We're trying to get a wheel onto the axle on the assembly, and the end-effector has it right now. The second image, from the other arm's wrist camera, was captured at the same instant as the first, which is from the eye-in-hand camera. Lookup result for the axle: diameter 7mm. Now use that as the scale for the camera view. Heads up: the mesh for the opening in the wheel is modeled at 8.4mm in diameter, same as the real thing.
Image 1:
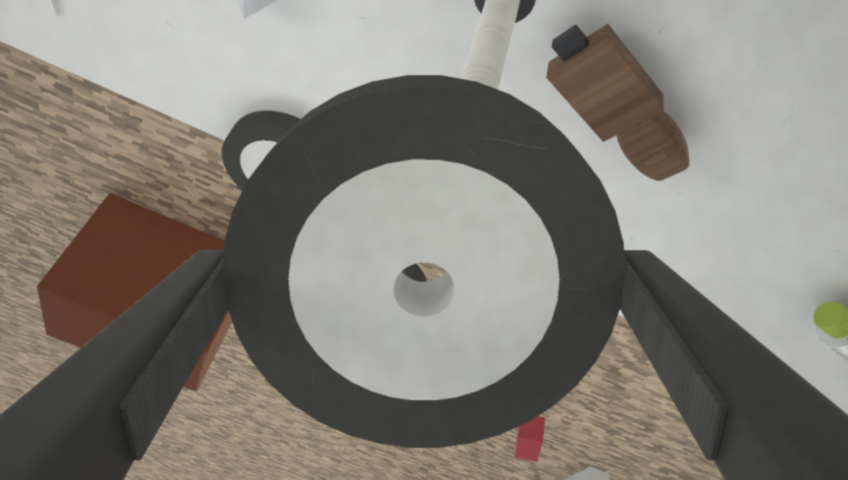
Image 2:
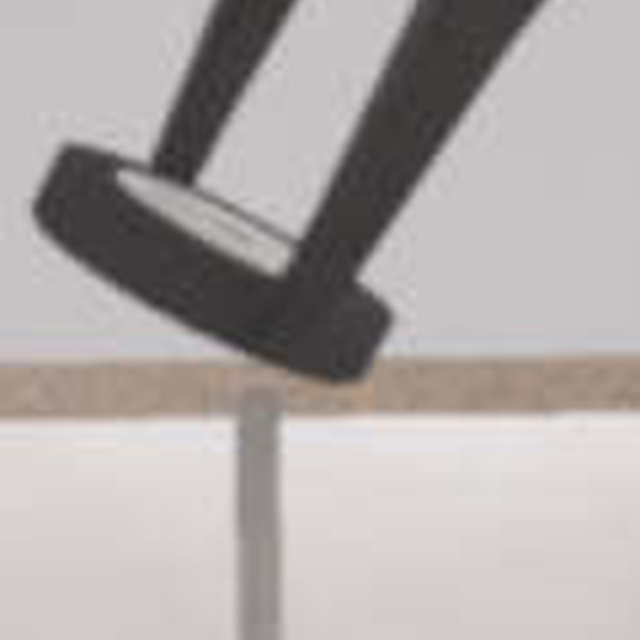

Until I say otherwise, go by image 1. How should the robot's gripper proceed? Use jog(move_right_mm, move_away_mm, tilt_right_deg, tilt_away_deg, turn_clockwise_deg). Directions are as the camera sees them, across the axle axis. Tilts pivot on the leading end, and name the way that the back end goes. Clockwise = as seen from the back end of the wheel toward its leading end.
jog(1.0, -8.1, -7, 28, 0)
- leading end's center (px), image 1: (423,257)
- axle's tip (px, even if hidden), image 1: (458,158)
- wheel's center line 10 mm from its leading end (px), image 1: (423,287)
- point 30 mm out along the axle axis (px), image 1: (416,310)
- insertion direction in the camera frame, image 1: [0.22, -0.74, 0.64]
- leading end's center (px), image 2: (198,294)
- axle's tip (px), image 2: (255,391)
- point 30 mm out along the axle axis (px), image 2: (251,192)
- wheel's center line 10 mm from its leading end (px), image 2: (229,236)
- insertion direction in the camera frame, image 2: [0.00, 0.99, 0.17]
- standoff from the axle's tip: 14.9 mm
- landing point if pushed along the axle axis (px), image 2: (201,392)
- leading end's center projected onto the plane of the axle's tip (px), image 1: (443,191)
